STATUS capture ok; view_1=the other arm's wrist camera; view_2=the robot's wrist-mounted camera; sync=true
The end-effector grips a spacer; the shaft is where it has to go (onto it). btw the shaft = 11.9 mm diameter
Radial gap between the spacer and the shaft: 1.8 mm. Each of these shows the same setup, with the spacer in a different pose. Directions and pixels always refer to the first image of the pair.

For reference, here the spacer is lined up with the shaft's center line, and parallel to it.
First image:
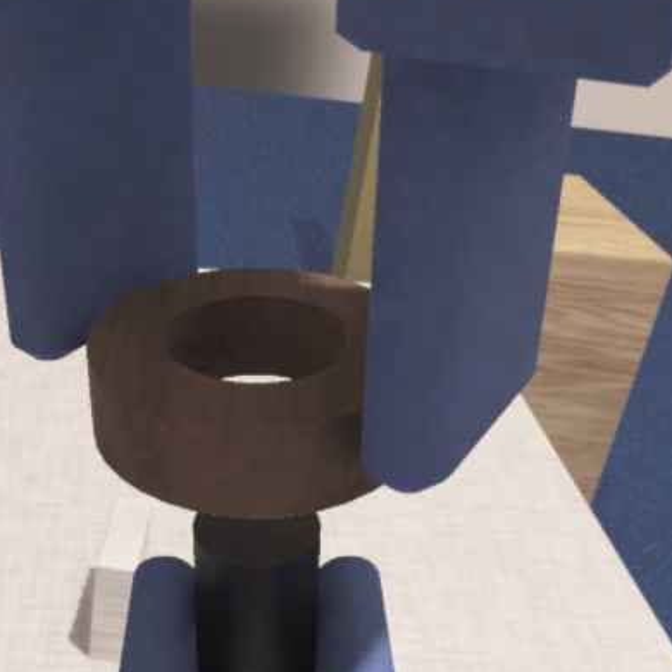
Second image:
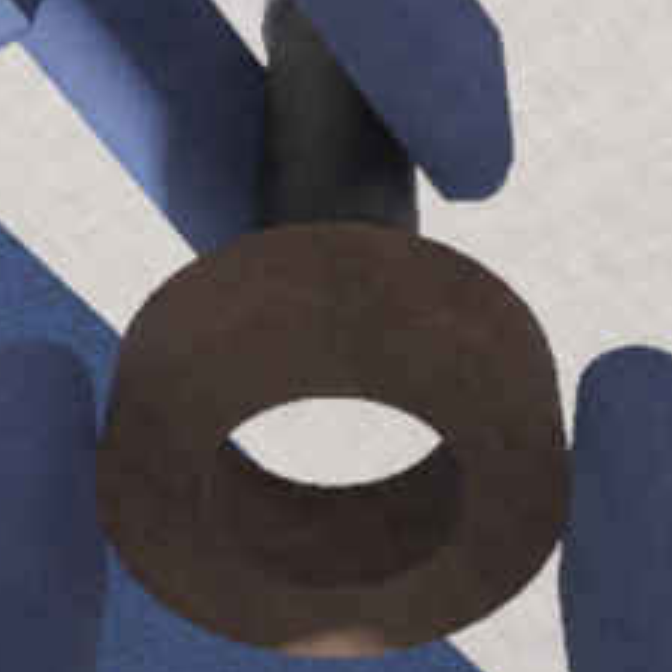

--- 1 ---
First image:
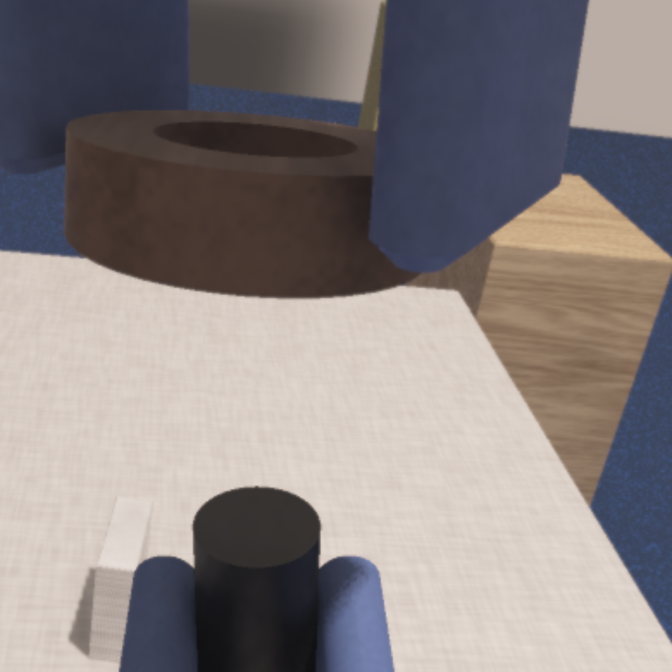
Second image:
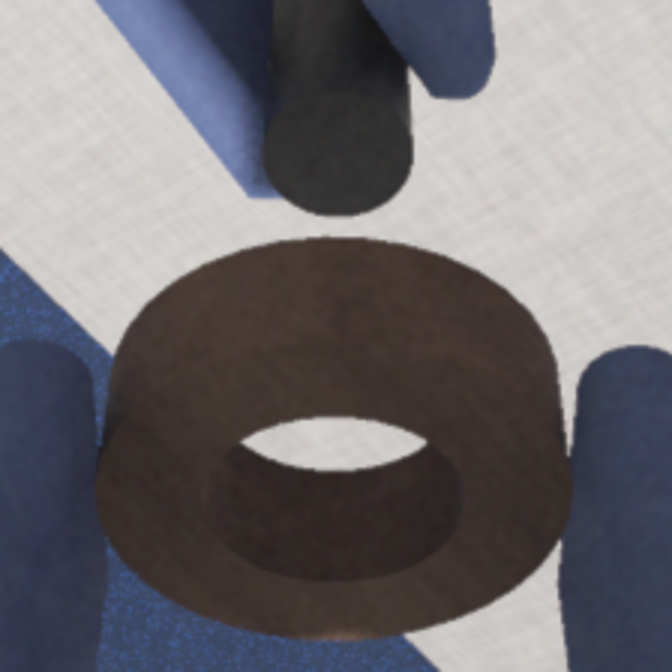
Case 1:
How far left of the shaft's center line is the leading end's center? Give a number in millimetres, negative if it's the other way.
0.8
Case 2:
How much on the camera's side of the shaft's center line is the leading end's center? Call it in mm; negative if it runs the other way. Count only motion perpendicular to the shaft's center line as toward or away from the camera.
1.2
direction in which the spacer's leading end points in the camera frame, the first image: [-0.08, 0.94, 0.32]

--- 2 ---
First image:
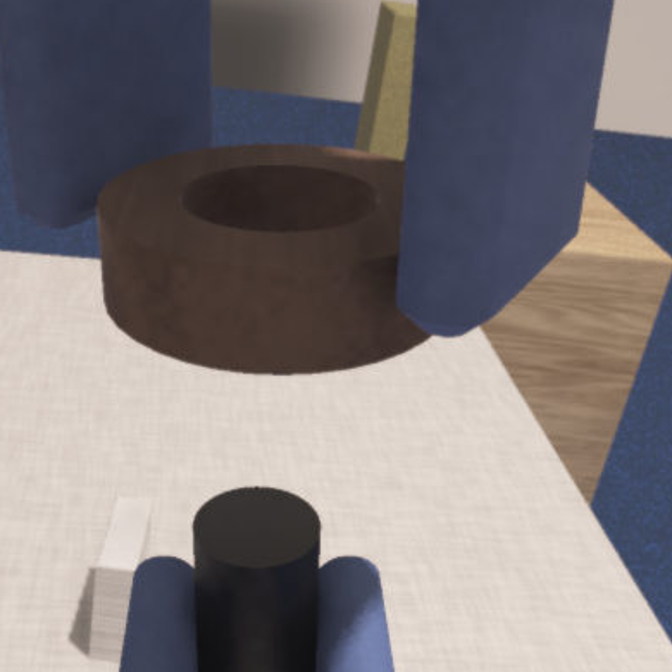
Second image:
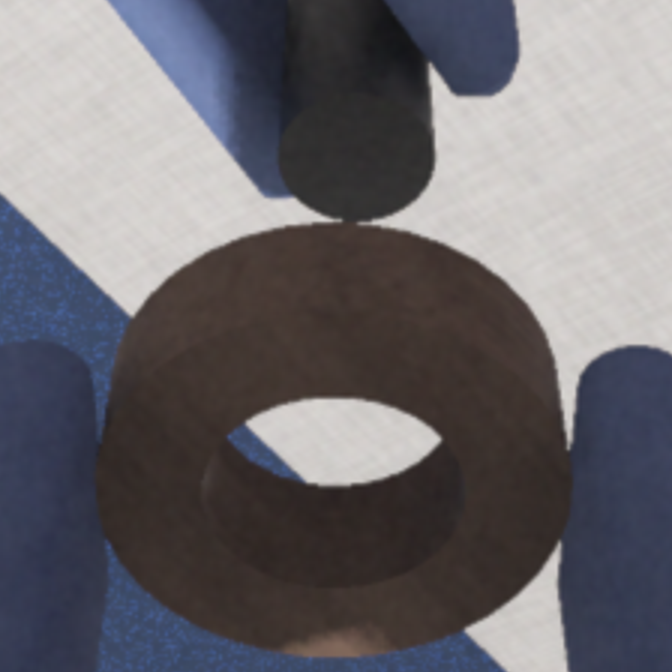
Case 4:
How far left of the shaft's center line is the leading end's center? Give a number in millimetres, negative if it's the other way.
-1.7
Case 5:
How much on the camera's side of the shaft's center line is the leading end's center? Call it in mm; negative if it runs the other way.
0.0
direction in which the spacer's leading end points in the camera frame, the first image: [0.00, 0.90, 0.45]

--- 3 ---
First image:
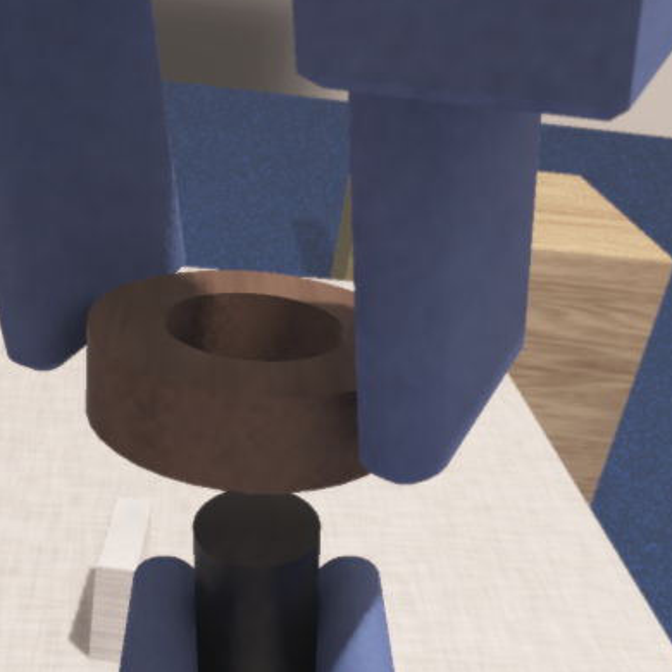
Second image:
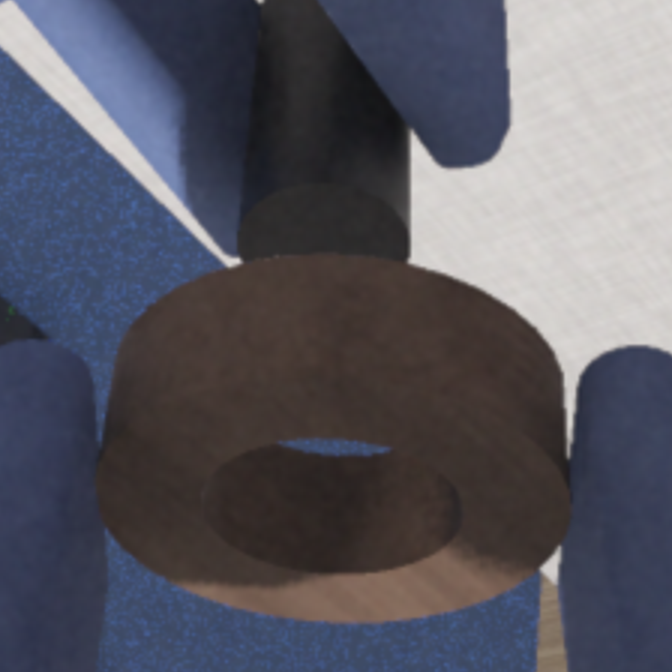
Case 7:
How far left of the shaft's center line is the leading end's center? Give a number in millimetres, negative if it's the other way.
0.8
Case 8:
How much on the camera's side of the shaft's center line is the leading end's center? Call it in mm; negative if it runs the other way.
-1.2
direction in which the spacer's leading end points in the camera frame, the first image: [-0.08, 0.93, 0.36]

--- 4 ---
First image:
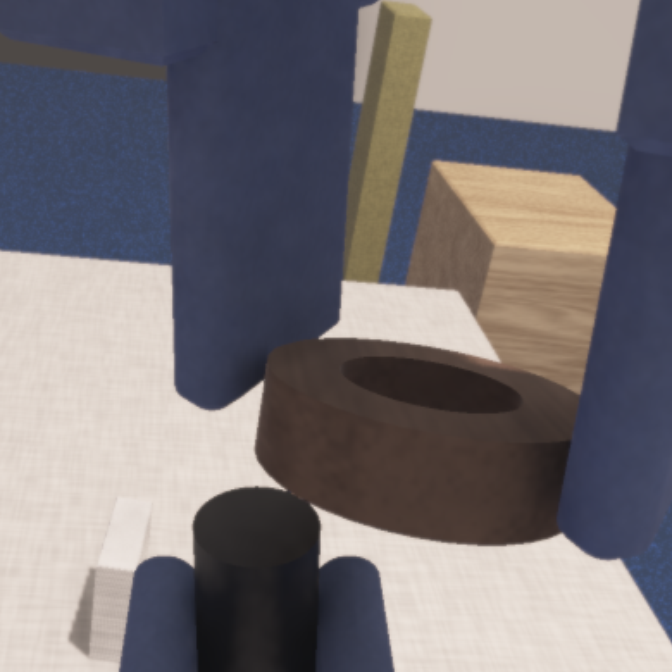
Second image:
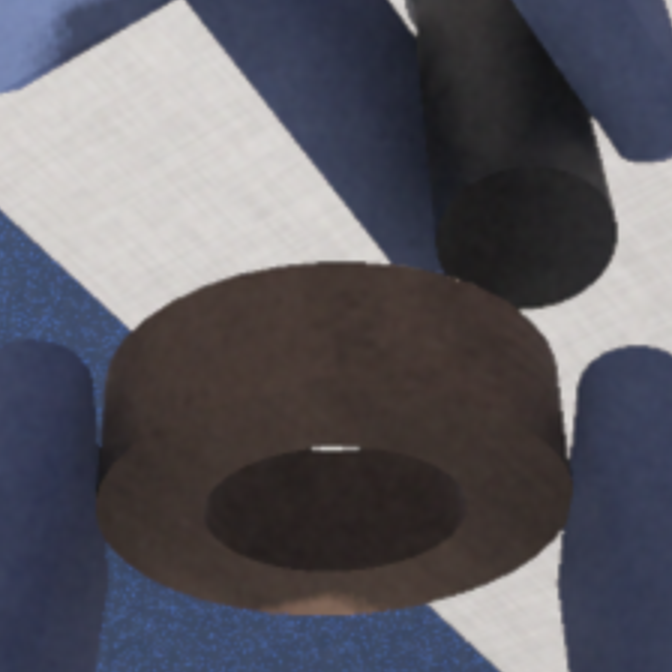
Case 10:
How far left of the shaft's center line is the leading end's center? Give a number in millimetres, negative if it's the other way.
-13.8
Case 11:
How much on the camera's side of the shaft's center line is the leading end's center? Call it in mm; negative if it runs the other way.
0.9
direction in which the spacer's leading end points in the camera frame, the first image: [-0.14, 0.97, 0.22]

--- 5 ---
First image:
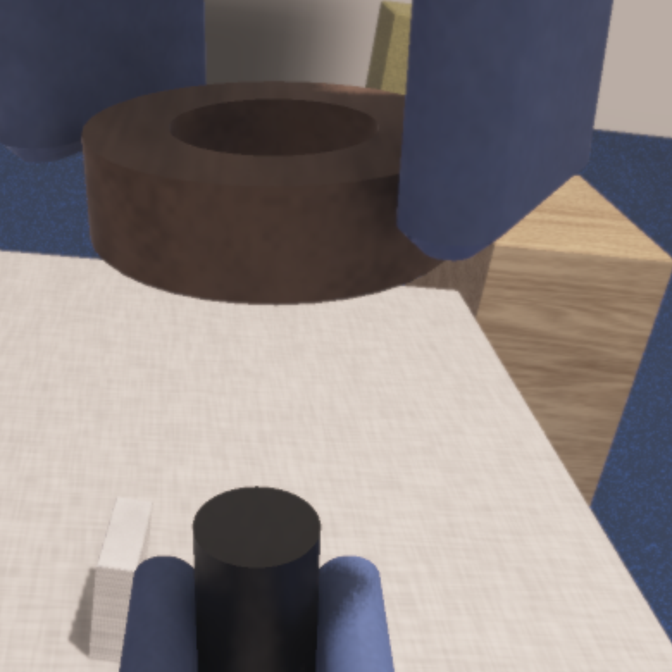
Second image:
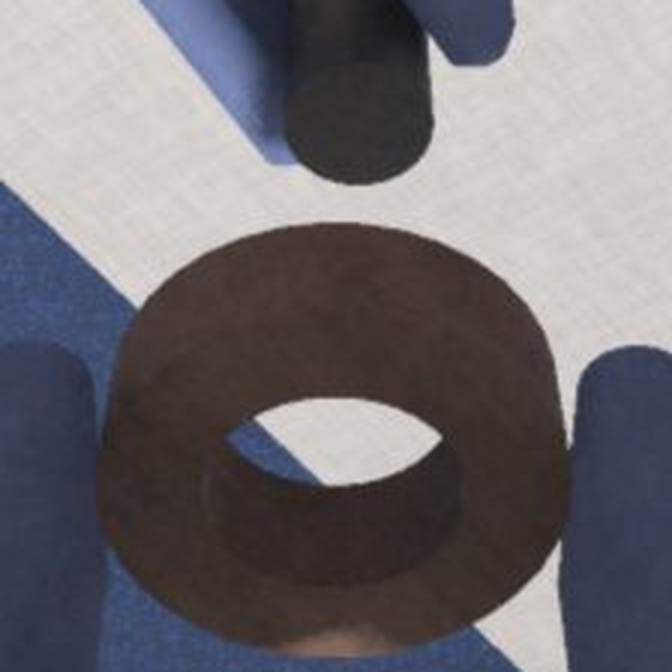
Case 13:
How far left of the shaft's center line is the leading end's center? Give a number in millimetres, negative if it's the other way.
-1.3
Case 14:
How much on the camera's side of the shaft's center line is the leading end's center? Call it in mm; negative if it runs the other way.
1.1
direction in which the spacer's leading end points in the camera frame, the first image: [0.01, 0.90, 0.44]
